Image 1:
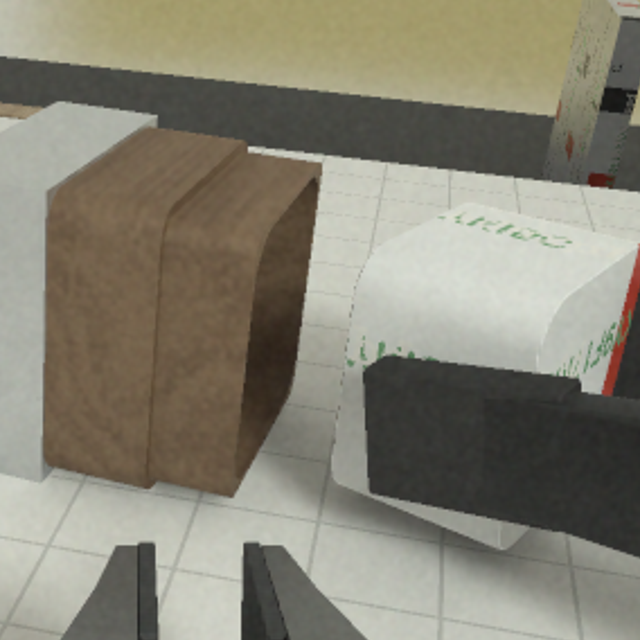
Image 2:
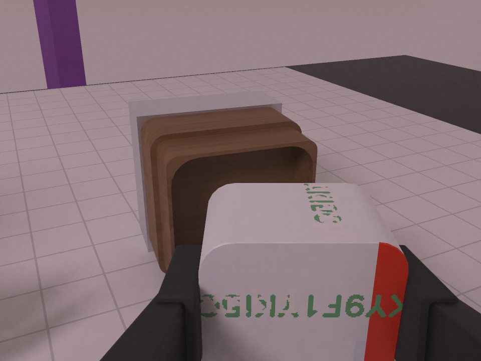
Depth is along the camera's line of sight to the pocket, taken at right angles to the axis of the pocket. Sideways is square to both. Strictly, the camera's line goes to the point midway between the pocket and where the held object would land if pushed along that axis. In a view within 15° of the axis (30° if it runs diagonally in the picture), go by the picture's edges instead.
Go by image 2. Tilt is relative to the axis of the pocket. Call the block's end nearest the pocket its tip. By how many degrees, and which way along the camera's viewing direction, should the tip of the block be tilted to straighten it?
12° toward the camera
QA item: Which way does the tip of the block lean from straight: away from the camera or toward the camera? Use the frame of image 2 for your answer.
The tip leans 12° away from the camera.
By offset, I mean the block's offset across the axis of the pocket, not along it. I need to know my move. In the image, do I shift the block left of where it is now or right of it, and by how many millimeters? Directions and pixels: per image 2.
Left of it, 3.8 mm
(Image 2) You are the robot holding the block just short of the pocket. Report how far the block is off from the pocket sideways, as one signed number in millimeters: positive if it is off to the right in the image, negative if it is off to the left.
+3.8 mm
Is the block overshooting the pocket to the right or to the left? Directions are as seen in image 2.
right
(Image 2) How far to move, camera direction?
3.3 mm toward the camera.
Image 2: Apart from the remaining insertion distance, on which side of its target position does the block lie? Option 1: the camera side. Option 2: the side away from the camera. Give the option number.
2
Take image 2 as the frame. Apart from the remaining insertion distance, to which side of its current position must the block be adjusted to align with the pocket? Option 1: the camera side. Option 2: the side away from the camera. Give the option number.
1
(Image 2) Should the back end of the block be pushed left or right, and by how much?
Right, 16°
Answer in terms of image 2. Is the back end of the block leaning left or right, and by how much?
Left, 16°
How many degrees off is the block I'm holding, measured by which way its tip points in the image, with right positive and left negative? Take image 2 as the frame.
16°
